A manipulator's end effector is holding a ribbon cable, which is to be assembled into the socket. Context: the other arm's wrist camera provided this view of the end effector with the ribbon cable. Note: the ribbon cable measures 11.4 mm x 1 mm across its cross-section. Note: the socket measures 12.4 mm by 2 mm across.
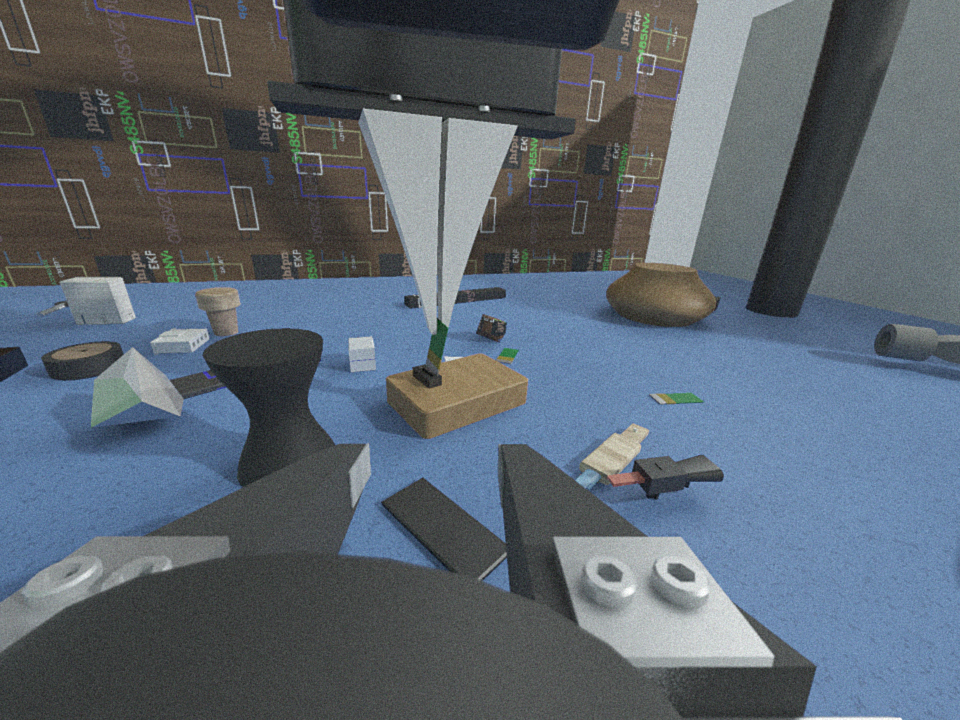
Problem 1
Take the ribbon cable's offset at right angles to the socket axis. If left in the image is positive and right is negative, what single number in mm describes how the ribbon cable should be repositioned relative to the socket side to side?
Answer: +2.6 mm

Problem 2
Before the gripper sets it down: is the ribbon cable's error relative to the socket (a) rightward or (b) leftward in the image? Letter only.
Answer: a

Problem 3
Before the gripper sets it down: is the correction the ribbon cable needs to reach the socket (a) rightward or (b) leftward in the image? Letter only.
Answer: b

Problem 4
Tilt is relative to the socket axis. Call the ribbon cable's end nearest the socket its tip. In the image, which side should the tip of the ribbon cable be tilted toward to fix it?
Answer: Right

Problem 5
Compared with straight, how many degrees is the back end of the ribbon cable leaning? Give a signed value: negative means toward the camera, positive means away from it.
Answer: -10°

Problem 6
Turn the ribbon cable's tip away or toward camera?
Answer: toward

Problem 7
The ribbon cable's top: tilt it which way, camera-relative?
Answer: Away from the camera.

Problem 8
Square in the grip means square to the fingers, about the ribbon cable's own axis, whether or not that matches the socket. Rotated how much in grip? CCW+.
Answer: +19°

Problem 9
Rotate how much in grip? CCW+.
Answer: -19°

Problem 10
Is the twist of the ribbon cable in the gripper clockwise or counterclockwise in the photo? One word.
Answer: counterclockwise
